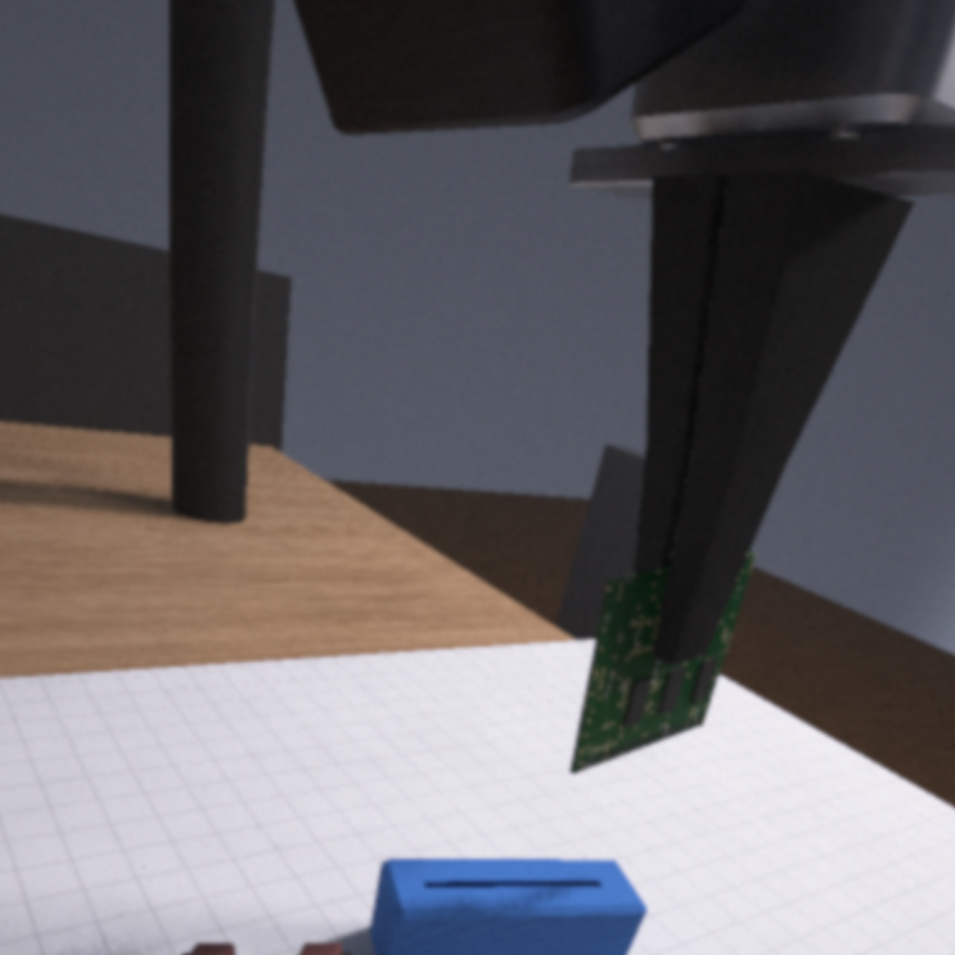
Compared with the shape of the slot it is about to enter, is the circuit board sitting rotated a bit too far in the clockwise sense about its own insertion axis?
No
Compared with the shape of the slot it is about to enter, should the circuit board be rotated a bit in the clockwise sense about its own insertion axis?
Yes
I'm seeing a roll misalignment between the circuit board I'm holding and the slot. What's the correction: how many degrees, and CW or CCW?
24° CW
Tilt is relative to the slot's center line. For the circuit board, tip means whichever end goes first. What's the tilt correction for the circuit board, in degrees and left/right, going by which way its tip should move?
6° left
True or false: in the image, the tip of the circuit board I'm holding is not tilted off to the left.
True
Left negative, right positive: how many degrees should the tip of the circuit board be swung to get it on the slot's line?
-6°
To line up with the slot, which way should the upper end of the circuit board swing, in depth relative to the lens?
Away from the lens
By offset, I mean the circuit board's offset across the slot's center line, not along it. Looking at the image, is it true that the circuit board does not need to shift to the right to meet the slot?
Yes
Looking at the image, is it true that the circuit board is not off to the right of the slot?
No
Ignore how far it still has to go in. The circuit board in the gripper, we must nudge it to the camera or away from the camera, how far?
To the camera, 15.8 mm.
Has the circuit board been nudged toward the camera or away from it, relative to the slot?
Away from it
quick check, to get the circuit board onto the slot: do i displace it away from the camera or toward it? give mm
toward the camera, 15.8 mm
